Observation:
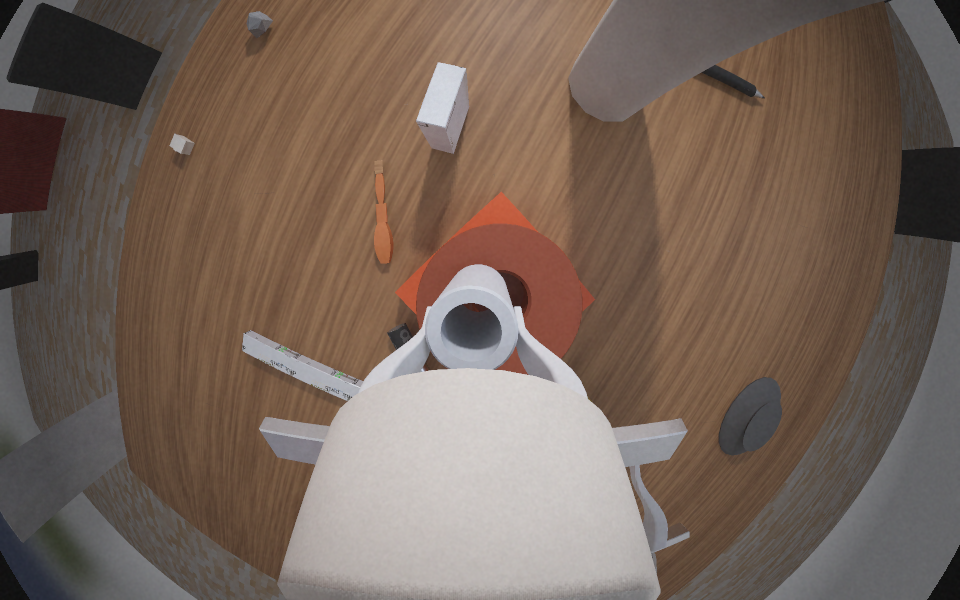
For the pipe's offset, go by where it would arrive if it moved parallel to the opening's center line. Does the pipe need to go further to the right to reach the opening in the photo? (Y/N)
Y
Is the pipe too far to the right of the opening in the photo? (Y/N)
N
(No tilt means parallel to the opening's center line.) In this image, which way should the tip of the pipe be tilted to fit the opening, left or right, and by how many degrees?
Left, 2 degrees
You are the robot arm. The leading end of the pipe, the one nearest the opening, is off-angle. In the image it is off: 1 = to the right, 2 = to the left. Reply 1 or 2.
1
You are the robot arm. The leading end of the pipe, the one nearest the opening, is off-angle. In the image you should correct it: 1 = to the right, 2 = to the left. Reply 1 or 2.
2
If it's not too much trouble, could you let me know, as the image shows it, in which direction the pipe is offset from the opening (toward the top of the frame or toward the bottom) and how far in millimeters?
Toward the top of the frame, 6.5 mm
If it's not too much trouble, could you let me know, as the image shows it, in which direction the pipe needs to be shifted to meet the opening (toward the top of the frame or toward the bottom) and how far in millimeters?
Toward the bottom of the frame, 6.5 mm
